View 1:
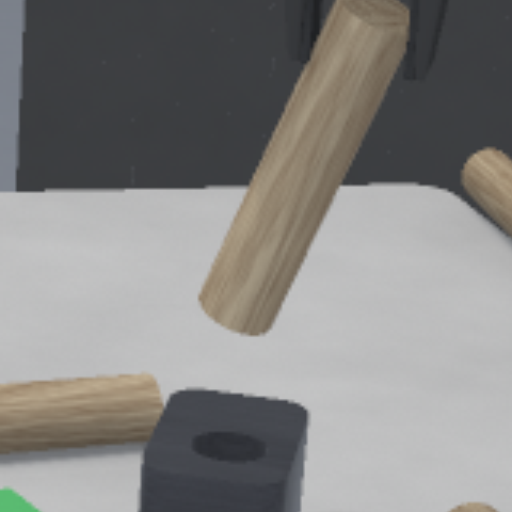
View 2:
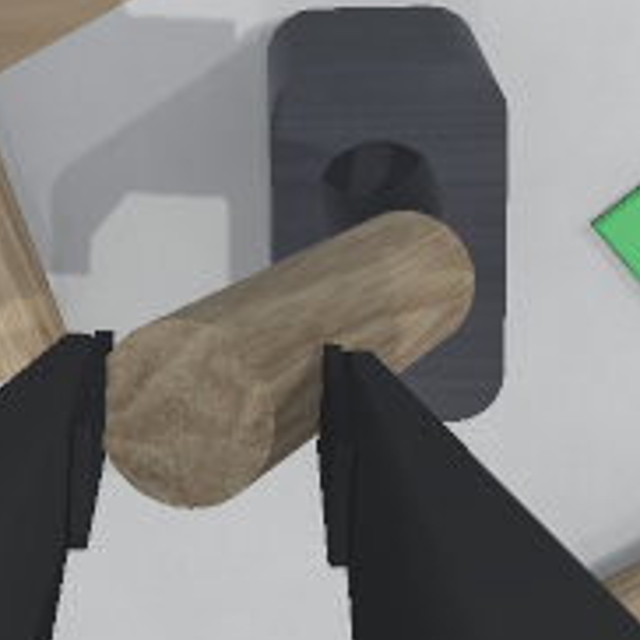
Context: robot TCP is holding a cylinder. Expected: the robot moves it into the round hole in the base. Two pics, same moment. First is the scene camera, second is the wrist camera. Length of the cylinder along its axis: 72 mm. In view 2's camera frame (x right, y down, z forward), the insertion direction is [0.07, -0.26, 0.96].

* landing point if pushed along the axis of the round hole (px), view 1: [224, 446]

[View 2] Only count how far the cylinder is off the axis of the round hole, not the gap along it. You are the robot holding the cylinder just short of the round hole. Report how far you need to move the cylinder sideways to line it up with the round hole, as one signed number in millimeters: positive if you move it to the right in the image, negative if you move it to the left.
-1 mm
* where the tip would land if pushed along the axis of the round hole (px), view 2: [387, 201]
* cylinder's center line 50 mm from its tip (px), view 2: [267, 362]
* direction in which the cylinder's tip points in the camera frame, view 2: [0.40, -0.08, 0.91]
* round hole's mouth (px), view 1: [229, 446]
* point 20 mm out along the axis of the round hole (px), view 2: [390, 252]
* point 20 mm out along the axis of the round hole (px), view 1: [236, 354]
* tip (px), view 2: [405, 279]

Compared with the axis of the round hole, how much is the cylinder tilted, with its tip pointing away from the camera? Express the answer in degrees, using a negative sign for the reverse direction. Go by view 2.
15
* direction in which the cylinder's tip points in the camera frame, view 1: [-0.42, 0.69, 0.58]
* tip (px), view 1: [235, 310]
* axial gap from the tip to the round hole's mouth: 29 mm

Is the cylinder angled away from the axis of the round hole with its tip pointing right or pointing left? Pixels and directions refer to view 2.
right

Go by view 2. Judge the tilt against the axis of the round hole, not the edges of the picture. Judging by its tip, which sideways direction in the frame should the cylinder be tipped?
Left
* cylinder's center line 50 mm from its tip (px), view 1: [332, 106]
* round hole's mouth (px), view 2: [379, 201]

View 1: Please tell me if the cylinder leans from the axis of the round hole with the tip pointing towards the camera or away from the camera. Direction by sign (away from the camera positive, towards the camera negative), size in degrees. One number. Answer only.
13

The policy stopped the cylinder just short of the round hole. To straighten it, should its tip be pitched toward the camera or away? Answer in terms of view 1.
Its tip should be pitched toward the camera.
